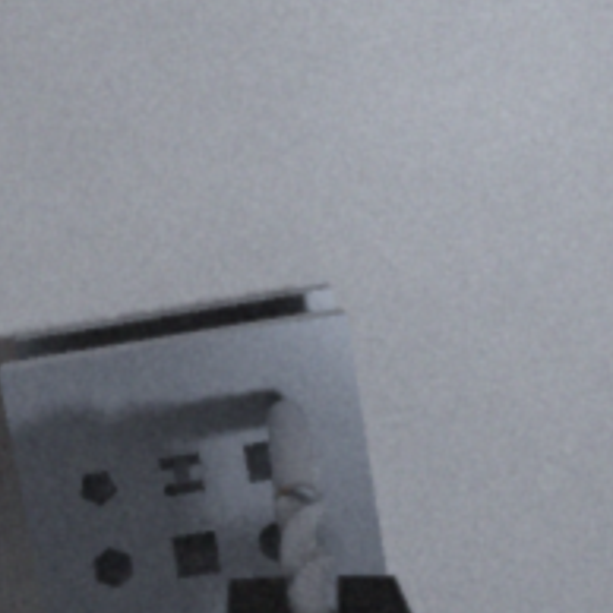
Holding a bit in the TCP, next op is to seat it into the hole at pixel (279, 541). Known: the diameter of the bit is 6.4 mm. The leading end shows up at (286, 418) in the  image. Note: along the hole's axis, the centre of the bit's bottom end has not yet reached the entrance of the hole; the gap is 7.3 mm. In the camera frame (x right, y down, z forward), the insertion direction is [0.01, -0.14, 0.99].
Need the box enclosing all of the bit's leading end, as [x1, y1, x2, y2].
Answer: [270, 402, 302, 433]

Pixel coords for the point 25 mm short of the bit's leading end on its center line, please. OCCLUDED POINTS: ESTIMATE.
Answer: (294, 471)

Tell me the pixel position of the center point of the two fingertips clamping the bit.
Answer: (310, 609)

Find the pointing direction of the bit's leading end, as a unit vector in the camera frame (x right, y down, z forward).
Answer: [0.06, -0.15, 0.99]

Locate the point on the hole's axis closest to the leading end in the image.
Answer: (283, 558)

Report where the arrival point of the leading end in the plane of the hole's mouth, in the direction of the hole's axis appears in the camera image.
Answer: (282, 405)

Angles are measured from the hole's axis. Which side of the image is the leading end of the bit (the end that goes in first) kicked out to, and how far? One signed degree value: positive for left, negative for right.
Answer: -2°

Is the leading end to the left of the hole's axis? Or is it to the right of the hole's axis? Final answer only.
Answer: Right

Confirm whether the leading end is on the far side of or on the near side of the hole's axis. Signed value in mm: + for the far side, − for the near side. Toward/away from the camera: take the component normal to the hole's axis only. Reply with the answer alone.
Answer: -22.8

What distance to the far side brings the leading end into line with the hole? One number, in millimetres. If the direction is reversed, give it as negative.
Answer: 22.8

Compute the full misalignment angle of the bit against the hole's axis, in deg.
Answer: 2
